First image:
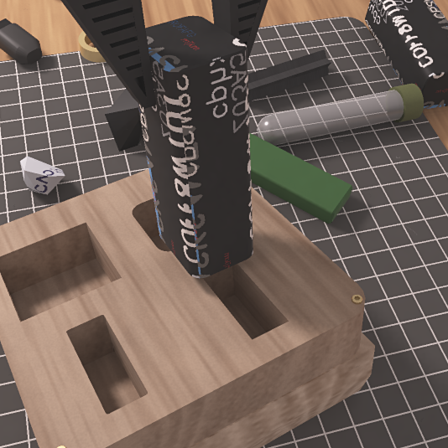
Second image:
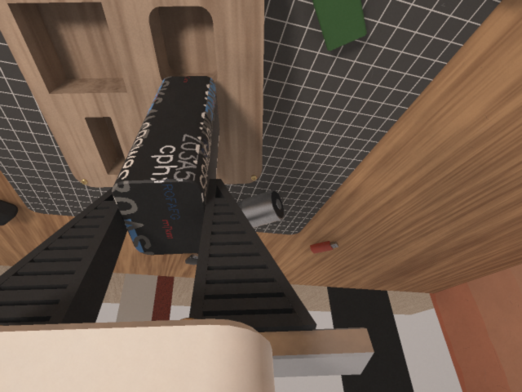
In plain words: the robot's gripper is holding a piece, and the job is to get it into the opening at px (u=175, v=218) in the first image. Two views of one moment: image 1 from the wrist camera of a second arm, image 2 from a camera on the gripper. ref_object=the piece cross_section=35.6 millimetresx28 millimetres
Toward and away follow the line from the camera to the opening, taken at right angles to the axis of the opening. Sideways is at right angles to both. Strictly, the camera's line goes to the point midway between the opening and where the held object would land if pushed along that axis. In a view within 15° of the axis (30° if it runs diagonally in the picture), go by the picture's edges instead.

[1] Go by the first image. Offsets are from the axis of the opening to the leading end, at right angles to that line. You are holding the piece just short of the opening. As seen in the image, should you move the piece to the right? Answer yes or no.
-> No

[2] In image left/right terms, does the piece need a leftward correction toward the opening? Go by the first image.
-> Yes

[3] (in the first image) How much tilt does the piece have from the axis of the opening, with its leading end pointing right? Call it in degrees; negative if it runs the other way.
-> -1

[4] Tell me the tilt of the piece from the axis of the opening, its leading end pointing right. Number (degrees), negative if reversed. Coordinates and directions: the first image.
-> -1

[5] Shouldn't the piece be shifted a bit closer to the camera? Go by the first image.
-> No

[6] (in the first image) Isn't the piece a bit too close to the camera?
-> Yes
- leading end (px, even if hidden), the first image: (205, 243)
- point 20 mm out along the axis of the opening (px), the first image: (169, 181)
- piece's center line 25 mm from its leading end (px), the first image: (200, 193)
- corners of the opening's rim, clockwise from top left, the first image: (127, 208), (185, 185), (226, 228), (163, 255)
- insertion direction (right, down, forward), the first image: [0.10, 0.76, 0.65]
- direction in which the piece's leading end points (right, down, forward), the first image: [0.08, 0.76, 0.65]
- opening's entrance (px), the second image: (185, 50)
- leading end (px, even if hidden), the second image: (192, 108)
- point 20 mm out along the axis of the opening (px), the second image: (178, 63)
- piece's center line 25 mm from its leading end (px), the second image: (186, 131)
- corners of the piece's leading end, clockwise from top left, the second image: (160, 77), (213, 76), (219, 135), (173, 137)
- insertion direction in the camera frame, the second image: [-0.03, -0.66, 0.75]
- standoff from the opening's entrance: 6 mm
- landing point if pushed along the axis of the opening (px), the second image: (193, 103)
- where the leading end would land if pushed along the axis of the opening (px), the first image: (206, 253)
